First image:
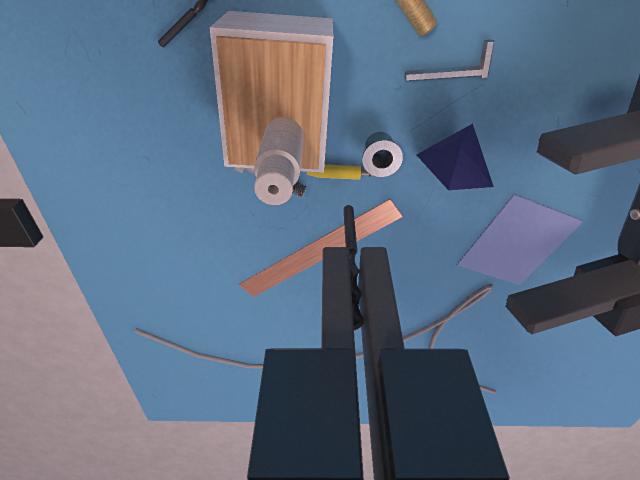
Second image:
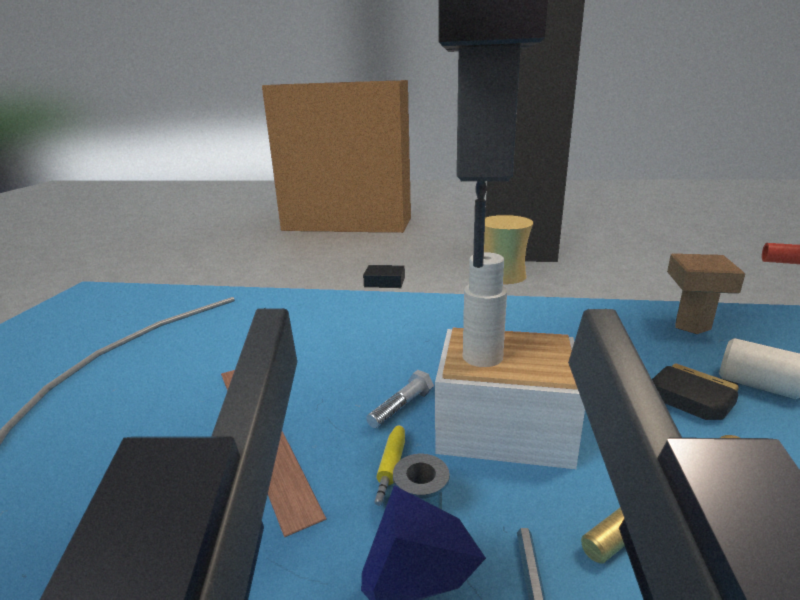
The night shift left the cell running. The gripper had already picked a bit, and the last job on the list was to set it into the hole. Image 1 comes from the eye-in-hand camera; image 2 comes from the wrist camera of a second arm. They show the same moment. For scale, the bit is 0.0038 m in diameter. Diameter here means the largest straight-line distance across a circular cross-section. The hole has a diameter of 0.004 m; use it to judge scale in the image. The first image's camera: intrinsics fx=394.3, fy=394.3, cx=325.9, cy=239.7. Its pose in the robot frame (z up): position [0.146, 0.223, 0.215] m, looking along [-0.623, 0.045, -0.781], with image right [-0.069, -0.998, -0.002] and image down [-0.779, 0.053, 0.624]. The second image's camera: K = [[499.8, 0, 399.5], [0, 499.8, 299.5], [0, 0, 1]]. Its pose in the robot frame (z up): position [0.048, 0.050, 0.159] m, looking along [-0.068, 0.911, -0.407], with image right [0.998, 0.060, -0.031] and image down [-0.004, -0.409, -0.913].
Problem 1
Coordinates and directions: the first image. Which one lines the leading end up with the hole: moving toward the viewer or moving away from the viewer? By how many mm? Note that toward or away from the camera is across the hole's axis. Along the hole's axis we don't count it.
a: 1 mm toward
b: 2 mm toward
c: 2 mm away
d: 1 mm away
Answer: b
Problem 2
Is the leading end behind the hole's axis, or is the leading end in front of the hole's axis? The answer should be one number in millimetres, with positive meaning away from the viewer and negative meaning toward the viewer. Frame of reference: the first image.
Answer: 2
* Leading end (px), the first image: (348, 208)
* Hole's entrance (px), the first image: (273, 189)
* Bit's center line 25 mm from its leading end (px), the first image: (351, 253)
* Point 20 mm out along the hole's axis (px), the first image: (266, 221)
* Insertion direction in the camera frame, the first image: [0.00, -0.62, 0.78]
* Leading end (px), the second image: (478, 266)
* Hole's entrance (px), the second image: (486, 257)
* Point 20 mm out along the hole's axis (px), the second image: (488, 210)
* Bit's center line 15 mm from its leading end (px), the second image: (479, 226)
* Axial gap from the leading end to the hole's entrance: 6 mm
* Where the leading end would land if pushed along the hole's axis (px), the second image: (477, 282)
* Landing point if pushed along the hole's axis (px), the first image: (347, 199)
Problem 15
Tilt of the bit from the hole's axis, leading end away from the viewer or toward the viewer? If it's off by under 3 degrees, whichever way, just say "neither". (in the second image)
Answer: neither
